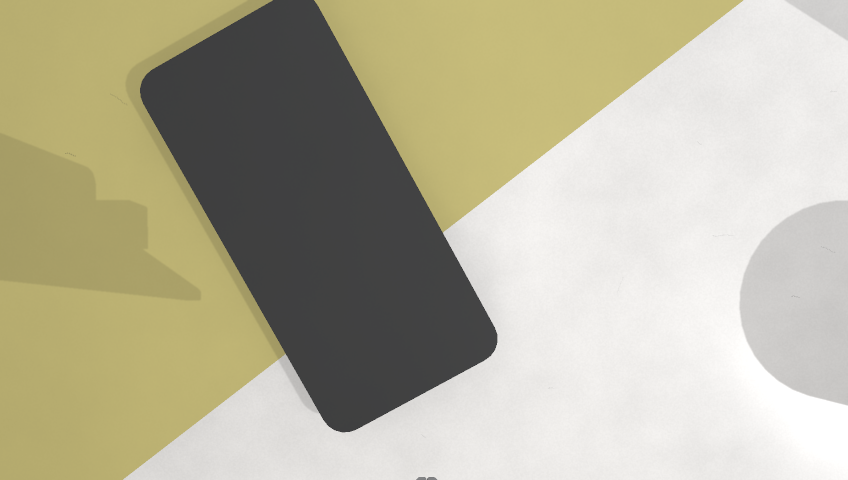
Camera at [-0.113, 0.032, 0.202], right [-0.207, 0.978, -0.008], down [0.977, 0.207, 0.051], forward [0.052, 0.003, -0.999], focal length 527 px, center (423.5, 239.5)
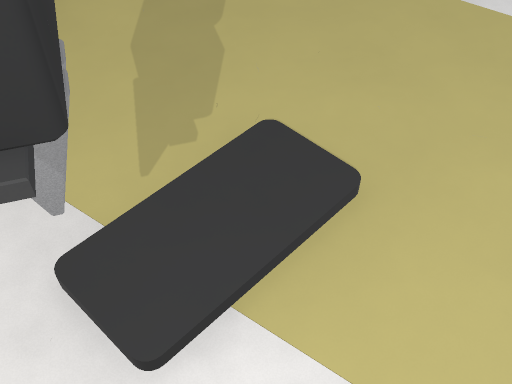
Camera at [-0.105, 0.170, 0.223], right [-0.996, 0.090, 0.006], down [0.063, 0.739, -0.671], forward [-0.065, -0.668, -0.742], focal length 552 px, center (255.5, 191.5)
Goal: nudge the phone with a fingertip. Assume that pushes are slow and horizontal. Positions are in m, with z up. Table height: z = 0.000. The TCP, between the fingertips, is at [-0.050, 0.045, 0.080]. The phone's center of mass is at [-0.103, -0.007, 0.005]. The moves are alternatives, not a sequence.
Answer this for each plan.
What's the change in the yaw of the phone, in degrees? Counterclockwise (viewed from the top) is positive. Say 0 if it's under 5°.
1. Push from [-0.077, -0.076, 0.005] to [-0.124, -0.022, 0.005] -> -23
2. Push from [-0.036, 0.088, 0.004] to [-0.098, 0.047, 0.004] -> 13
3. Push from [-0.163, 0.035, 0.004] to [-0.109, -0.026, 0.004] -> 27
